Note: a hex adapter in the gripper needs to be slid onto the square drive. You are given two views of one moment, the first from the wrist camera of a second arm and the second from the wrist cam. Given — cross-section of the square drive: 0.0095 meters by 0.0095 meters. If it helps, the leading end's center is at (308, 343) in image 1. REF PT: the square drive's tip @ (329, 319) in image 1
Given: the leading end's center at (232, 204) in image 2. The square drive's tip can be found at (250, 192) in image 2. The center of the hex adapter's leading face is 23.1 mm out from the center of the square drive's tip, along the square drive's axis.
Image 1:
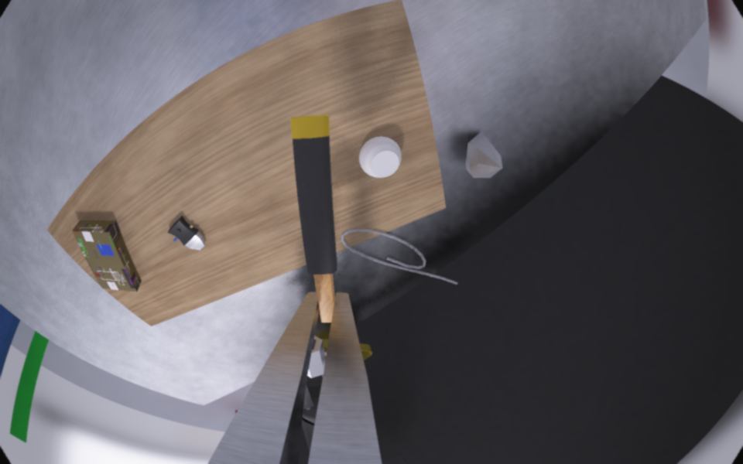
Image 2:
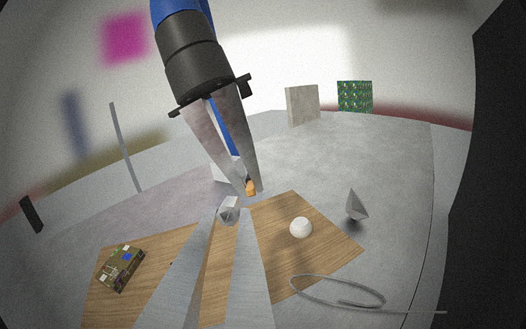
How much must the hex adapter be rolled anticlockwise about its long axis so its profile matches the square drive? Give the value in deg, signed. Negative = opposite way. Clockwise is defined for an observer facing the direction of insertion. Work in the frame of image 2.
-8
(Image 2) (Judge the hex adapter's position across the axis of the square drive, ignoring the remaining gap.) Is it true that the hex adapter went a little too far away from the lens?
Yes
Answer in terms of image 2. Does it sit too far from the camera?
Yes.
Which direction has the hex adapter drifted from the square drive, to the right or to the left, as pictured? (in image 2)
It has drifted to the left.
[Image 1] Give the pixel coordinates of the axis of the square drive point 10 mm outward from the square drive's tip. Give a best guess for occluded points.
(331, 329)
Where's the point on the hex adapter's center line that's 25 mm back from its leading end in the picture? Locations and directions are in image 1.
(313, 365)
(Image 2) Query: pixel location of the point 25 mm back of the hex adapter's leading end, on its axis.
(227, 215)
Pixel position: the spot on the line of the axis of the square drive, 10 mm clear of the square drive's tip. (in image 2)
(250, 195)
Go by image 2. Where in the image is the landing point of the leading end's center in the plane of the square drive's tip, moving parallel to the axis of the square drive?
(235, 196)
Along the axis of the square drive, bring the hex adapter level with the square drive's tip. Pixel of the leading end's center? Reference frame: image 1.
(302, 320)
